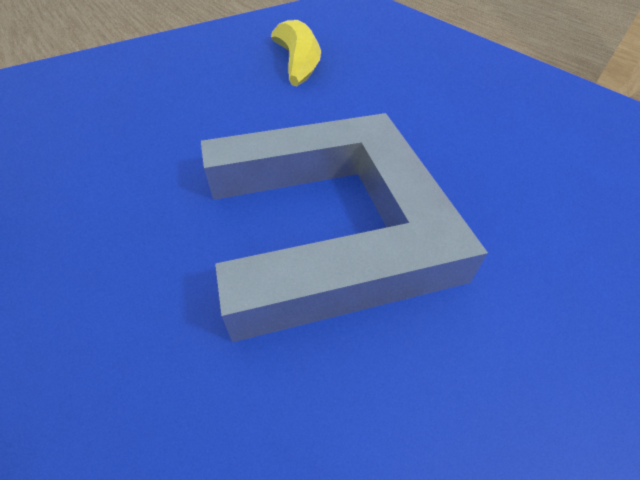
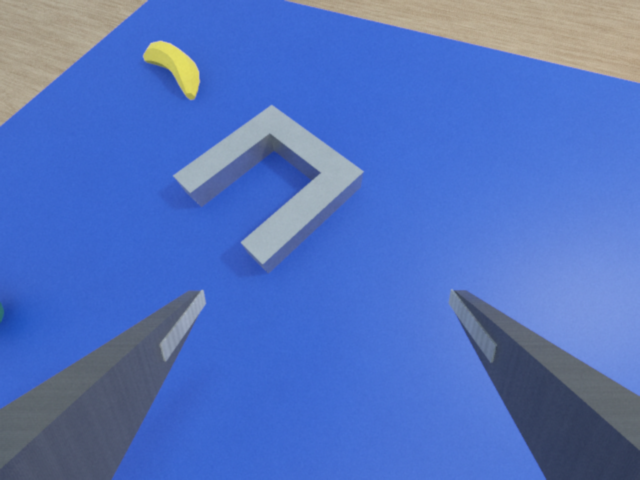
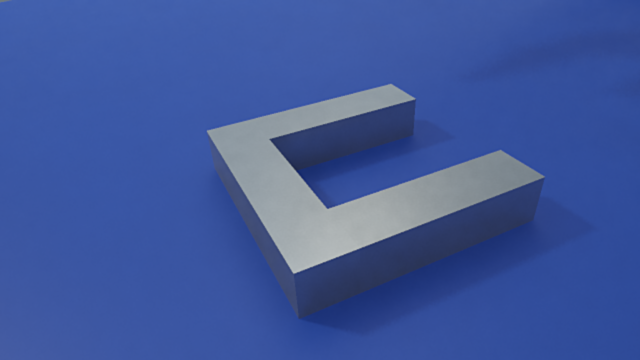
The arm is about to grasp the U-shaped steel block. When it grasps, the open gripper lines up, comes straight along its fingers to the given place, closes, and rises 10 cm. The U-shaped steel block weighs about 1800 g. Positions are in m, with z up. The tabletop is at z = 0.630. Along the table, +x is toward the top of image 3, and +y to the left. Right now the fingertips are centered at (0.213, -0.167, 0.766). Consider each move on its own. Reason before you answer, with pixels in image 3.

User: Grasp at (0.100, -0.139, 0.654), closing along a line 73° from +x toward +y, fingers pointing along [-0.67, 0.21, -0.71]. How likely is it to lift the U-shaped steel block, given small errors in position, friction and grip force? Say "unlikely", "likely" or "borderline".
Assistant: Open fingertips: (233, 114) and (382, 129)
Their height above the table: 0.024 m
Way in: clear.
The fingers overlap it by 0.005 m from their tips.
They meet a corner or a slope.
That's too steep for friction to hold.
Answer: unlikely

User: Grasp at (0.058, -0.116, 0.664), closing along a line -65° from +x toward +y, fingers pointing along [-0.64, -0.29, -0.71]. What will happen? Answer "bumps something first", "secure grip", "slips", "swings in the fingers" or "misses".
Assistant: Open fingertips: (159, 169) and (336, 123)
Their height above the table: 0.034 m
Way in: clear.
Between the pads: nothing. They close 0.009 m short of it.
Answer: misses
